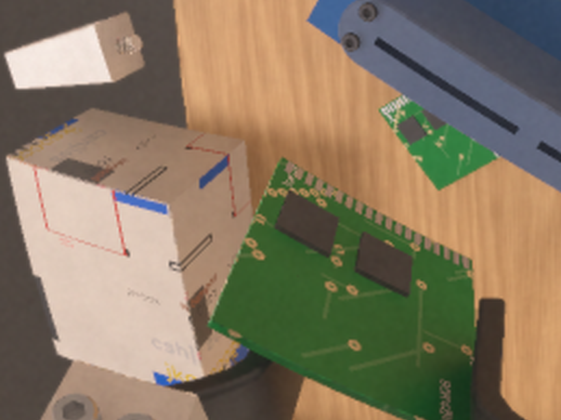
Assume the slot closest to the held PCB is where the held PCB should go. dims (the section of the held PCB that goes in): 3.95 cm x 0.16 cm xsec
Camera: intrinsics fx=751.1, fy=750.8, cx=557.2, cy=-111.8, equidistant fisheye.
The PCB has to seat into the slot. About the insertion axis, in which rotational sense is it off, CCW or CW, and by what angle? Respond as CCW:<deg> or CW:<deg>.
CW:2

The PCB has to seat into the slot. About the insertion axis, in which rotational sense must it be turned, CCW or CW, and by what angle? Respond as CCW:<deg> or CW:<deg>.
CCW:2

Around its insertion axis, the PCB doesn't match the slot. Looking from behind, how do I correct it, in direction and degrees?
Counter-clockwise by 2°

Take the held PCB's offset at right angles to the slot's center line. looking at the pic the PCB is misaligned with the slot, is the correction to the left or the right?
to the right

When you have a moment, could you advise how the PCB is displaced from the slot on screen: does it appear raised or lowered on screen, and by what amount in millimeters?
Lowered, 6.8 mm

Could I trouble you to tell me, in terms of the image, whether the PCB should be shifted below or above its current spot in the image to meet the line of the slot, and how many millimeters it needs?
Above, 6.8 mm

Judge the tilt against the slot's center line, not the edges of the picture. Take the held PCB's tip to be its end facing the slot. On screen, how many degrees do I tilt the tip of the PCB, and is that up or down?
3°, down

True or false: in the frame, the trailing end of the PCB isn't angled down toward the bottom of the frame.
False

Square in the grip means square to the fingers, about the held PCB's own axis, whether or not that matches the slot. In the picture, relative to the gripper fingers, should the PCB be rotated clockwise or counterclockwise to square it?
It should be rotated counterclockwise.

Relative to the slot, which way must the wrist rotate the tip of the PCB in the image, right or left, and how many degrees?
Right, 12 degrees
